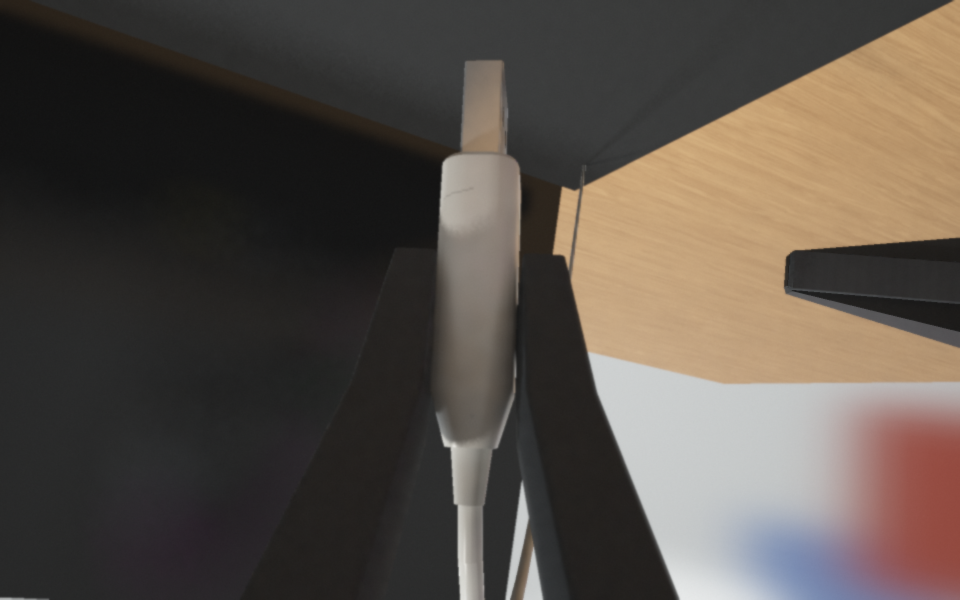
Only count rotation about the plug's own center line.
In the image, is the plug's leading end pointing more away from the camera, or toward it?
Away
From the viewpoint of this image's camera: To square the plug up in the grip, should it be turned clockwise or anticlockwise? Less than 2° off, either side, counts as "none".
Clockwise
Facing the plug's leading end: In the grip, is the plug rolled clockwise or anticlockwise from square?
Clockwise
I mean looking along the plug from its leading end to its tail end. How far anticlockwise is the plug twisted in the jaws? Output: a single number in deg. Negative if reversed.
-6
